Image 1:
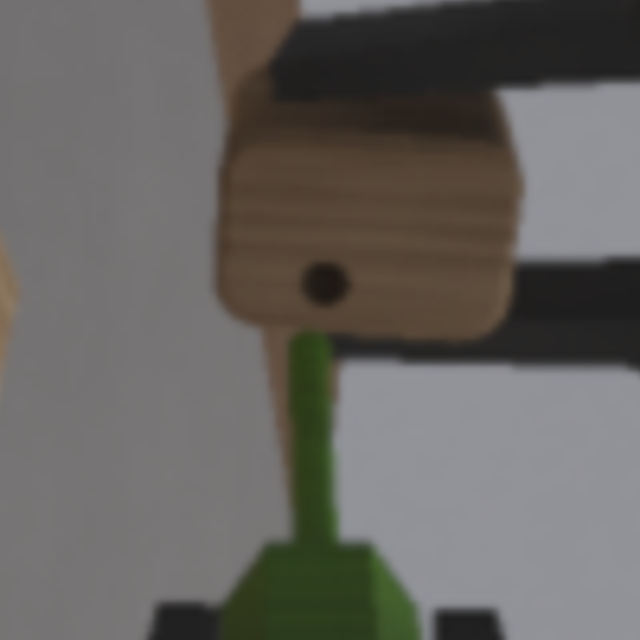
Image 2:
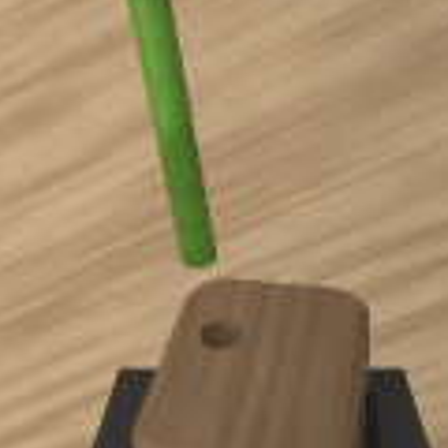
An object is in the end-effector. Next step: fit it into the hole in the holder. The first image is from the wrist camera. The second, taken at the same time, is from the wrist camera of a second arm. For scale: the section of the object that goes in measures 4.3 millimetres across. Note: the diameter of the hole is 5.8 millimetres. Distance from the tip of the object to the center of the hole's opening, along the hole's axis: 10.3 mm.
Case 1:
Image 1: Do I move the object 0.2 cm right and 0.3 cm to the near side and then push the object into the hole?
No. Tilt the object's rear end 2° left and 5° to the near side, pivoting on its leading end. Then make that move, and push it straight in.
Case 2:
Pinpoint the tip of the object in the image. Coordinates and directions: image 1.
(308, 346)
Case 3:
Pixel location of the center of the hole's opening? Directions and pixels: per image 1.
(325, 284)
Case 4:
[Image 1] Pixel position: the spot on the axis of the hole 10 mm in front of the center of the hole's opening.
(324, 324)
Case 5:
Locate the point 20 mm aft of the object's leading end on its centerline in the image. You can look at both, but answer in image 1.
(312, 458)
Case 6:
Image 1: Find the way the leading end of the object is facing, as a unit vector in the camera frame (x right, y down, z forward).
[0.01, -0.53, 0.85]
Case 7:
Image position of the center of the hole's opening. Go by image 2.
(222, 334)
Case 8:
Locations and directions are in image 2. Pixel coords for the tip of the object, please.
(199, 257)
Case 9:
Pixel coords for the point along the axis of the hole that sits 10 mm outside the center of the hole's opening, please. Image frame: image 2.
(217, 269)
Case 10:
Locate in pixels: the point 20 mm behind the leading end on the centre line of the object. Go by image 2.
(171, 113)
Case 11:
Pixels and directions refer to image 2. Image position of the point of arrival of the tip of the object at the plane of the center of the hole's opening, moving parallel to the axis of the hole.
(204, 324)
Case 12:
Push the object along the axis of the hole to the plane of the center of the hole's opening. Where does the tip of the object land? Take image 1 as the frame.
(310, 303)
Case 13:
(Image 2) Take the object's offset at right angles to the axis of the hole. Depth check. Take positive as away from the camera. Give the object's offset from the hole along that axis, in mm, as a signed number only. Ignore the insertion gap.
+2
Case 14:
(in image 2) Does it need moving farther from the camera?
No.
